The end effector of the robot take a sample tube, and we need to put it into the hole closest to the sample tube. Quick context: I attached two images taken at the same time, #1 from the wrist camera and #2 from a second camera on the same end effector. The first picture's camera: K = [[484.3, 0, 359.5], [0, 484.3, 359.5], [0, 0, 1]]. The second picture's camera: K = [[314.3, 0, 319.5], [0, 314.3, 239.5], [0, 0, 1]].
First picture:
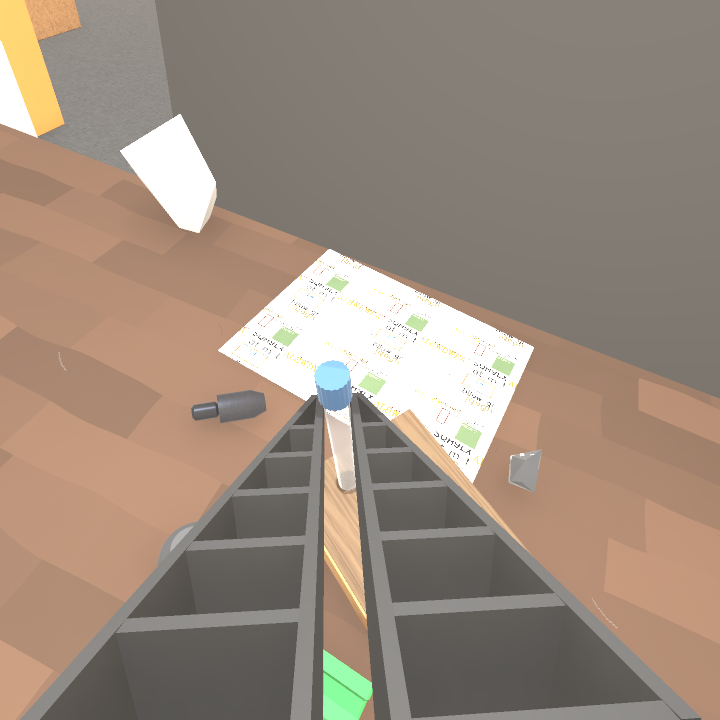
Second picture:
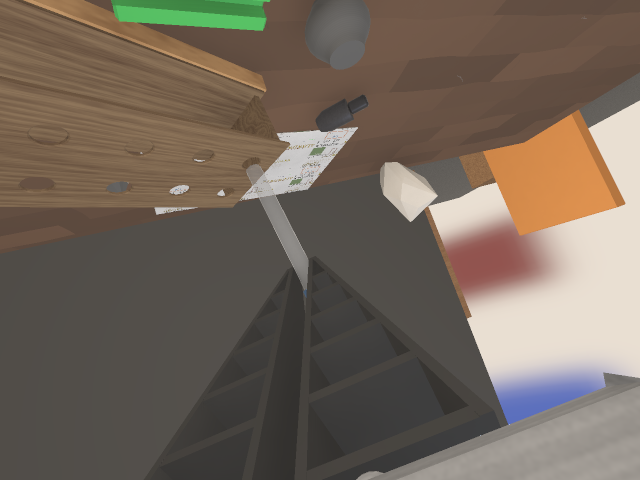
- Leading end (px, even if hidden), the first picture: (348, 481)
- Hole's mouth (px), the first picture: (348, 481)
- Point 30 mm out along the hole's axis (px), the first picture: (347, 452)
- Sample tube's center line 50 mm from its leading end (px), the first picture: (340, 427)
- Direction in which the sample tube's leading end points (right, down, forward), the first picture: [0.03, 0.57, 0.82]
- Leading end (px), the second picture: (253, 168)
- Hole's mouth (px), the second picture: (251, 163)
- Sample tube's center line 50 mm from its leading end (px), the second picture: (294, 250)
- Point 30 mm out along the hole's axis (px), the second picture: (272, 211)
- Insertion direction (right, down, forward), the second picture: [-0.42, -0.87, 0.25]
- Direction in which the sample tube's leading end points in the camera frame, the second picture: [-0.46, -0.85, 0.25]
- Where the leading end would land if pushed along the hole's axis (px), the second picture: (250, 162)
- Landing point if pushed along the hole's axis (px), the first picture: (348, 485)
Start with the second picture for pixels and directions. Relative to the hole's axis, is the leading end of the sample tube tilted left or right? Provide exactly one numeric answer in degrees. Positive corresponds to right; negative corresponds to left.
-2.4
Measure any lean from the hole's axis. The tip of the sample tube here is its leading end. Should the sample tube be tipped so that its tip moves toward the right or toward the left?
Its tip should move toward the right.
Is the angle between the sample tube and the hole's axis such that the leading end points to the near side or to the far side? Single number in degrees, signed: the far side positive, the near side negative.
0.3
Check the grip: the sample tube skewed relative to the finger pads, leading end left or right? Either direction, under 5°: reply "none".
none
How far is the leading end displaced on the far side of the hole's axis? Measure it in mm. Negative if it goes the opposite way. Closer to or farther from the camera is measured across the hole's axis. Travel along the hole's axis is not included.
-1.6
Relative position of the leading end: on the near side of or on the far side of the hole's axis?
Near side
